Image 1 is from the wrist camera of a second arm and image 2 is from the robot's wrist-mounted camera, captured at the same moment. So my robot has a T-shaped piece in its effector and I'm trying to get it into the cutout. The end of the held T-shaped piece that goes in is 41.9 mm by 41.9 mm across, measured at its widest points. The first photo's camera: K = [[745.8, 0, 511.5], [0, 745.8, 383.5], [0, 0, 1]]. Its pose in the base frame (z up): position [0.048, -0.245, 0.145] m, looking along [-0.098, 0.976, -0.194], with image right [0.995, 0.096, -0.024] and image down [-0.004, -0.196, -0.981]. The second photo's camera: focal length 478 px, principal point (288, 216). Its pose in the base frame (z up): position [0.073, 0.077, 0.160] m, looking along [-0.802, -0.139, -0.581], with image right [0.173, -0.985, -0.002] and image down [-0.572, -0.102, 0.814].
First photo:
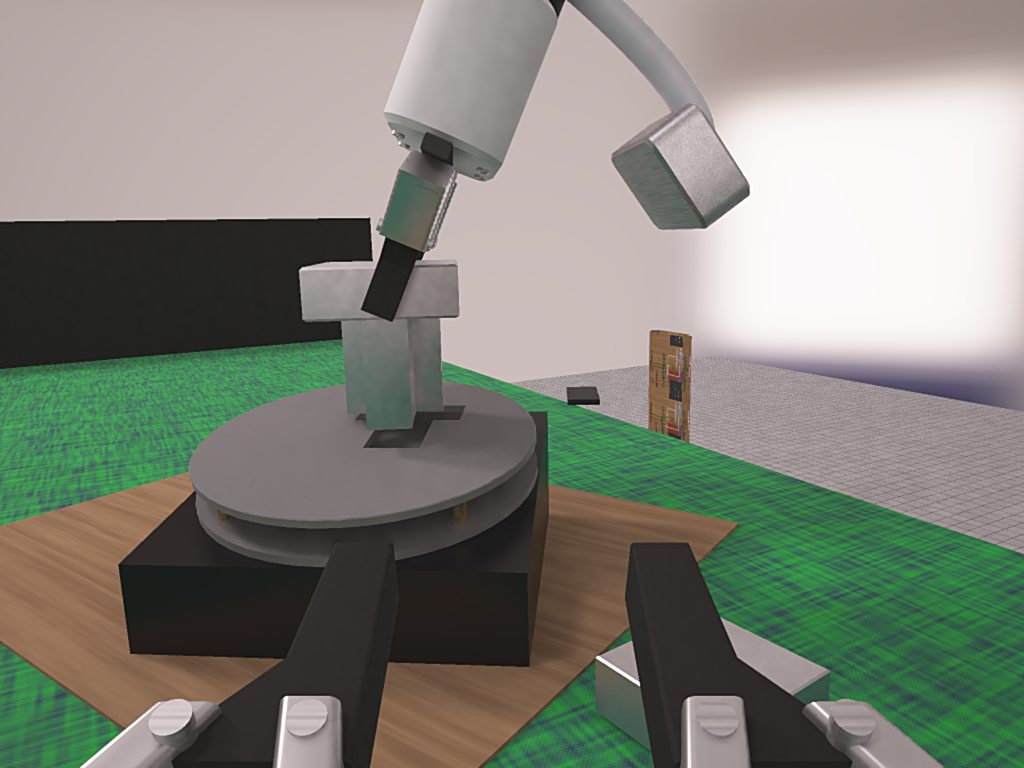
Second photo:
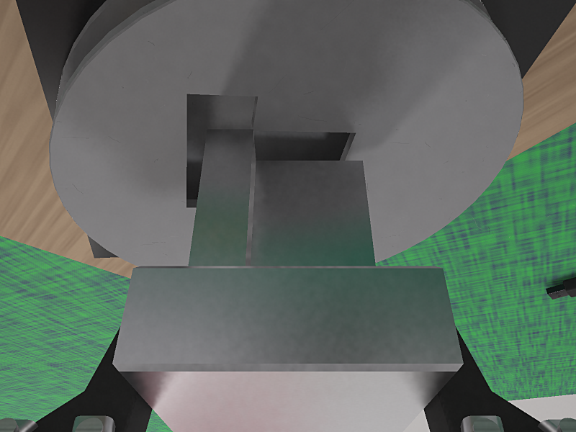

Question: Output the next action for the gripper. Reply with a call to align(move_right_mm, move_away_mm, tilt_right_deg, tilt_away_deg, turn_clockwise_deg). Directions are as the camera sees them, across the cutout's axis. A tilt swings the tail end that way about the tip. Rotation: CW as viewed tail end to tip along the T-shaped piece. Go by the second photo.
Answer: align(-4.5, -4.0, 8, 2, 10)
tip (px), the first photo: (393, 417)
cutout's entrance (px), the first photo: (404, 425)
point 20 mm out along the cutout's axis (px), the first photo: (400, 382)
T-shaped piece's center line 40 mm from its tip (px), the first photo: (389, 323)
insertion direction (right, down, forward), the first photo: [0.04, 0.94, 0.34]
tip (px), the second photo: (288, 181)
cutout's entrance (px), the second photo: (268, 159)
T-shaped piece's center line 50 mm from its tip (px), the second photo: (288, 345)
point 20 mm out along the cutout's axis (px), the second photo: (277, 215)
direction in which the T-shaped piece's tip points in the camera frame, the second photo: [0.00, -0.81, 0.58]
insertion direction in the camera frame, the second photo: [-0.14, -0.82, 0.55]
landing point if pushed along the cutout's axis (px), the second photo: (285, 165)
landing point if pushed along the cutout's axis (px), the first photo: (395, 430)
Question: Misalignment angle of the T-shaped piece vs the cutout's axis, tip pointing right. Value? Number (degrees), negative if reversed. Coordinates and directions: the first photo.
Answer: -2
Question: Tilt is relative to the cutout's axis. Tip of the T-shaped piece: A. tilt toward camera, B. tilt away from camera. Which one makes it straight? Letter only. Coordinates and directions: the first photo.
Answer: B
